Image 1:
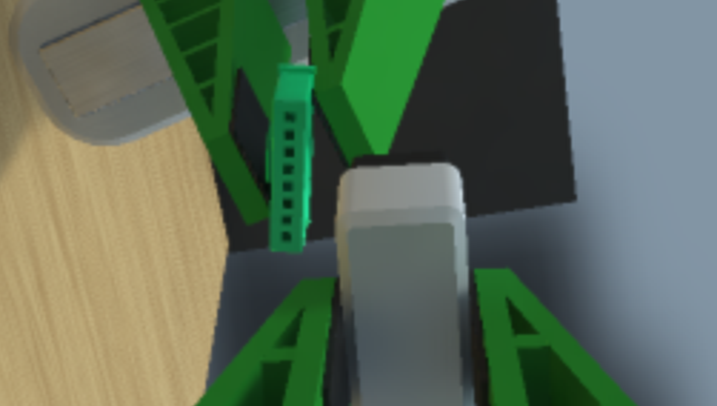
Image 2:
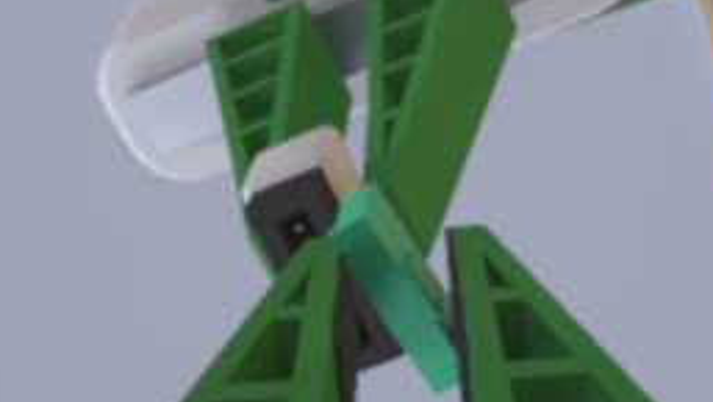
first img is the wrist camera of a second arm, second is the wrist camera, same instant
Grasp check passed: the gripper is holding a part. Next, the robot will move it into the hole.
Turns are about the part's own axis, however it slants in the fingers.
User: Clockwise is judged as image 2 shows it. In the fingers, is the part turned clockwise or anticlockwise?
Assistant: anticlockwise

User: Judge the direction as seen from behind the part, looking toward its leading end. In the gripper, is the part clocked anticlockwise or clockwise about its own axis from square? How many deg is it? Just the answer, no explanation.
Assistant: anticlockwise, 27 degrees

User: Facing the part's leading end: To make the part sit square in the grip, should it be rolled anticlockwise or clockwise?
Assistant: anticlockwise

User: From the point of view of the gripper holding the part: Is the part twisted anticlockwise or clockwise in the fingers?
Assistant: anticlockwise
